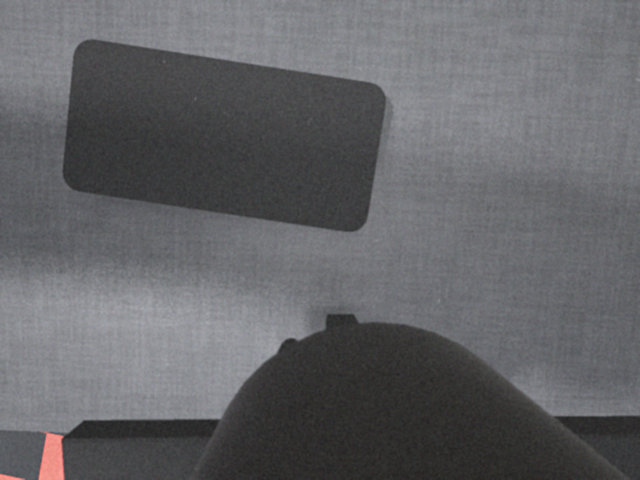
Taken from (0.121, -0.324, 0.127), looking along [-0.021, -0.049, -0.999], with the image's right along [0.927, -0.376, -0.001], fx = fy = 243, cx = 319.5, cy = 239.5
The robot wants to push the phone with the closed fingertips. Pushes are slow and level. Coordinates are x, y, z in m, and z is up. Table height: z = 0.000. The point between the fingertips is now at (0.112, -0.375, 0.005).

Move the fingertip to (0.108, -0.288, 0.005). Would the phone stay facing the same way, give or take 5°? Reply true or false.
false
